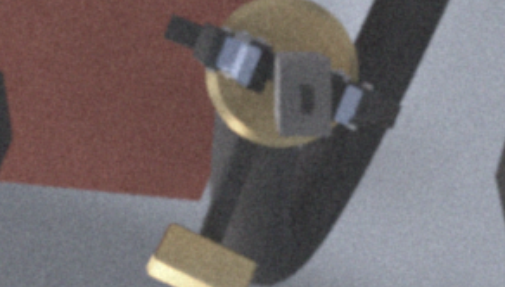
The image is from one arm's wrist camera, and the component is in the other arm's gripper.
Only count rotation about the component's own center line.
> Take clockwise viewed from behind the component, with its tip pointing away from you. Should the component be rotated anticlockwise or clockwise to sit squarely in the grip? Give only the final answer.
anticlockwise
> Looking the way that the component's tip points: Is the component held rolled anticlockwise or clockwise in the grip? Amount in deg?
clockwise, 22.2°
